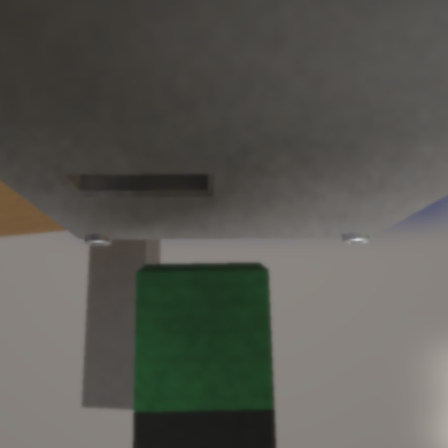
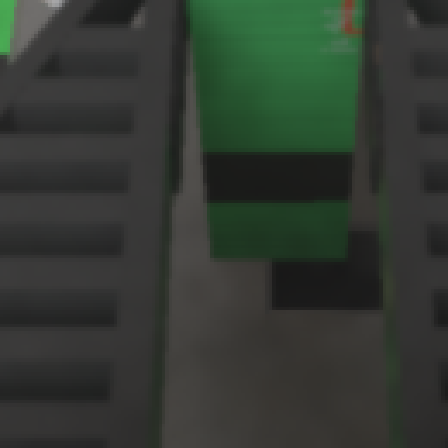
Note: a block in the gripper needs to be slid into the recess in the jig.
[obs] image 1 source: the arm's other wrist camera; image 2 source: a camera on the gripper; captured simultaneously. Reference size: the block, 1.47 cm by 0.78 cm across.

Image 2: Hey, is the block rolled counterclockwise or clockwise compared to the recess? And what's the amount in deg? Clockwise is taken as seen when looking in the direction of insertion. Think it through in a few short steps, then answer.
Across its tip, its midline runs from [220, 230] to [336, 229]
Matched to the recess, that would run from [220, 229] to [336, 230]
So it's rolled about 0°
So: 0°
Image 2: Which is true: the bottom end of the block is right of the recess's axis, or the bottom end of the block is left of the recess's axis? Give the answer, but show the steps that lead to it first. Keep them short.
Tip at [278, 230], recess at [344, 267]
Gap along the axis ≈ 9.6 mm
Pushed straight in, it lands at [278, 265]
Its miss has a component of 66.4 px left
Scale that way ≈ 8.72 px/mm
Offset = 66.4 / 8.72 = 7.6 mm
So: Left
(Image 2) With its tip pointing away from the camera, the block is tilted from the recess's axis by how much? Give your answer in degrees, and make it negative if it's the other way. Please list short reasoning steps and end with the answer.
Tip at [278, 230]
30 mm back along its center line: [277, 99]
If it were straight, that would be at [279, 97]
The difference has a component of 1.5 px closer to the camera
At about 9.2 px/mm, that's 1.5 / 9.2 = 0.2 mm
Its tail end leans asin(0.2 / 30) = 0° that way
So: 0
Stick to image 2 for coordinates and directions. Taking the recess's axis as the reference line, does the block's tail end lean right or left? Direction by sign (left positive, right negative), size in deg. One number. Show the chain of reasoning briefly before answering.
Tip at [278, 230]
30 mm back along its center line: [277, 99]
If it were straight, that would be at [279, 97]
The difference has a component of 2.0 px left
At about 10.42 px/mm, that's 2.0 / 10.42 = 0.2 mm
Its tail end leans asin(0.2 / 30) = 0° that way
So: 0
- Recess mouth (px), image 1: [139, 186]
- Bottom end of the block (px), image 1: [202, 266]
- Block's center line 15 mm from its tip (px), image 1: [204, 402]
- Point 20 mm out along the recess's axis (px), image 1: [135, 359]
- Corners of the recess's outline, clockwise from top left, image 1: [61, 176], [208, 175], [208, 195], [79, 196]
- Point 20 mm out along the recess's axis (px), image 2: [351, 190]
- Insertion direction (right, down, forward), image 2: [0.00, 0.58, 0.81]
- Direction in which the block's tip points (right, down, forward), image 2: [0.01, 0.58, 0.82]
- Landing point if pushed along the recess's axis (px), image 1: [202, 186]
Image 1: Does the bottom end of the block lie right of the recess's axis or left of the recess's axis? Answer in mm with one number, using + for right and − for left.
7.6
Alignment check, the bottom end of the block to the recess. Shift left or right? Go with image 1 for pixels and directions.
Left
